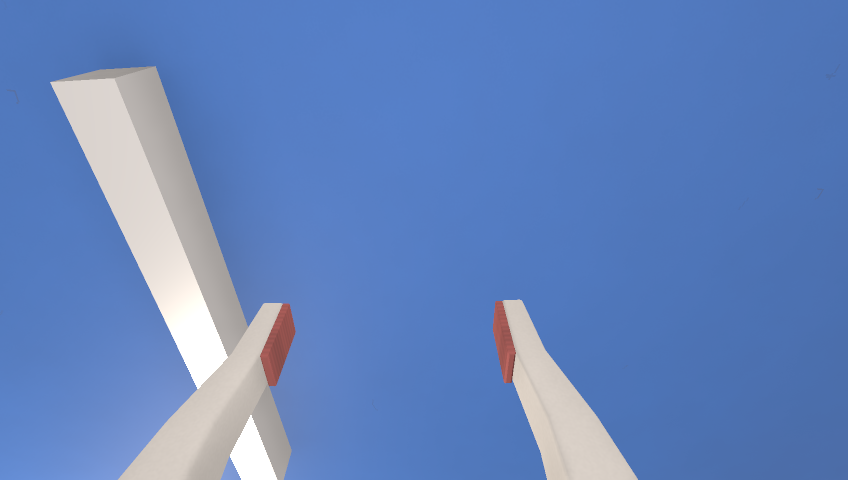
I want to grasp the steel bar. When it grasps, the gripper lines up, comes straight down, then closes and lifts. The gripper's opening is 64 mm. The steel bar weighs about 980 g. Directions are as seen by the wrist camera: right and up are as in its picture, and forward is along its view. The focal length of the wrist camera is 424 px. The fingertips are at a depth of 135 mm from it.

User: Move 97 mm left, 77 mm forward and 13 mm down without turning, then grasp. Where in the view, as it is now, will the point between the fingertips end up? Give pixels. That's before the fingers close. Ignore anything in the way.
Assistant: [210, 313]

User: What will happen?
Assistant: It's held firmly, and lifts cleanly.

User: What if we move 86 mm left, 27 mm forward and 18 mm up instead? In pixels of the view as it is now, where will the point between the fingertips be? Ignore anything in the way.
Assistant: [174, 255]

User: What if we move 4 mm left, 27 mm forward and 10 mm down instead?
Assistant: [387, 330]
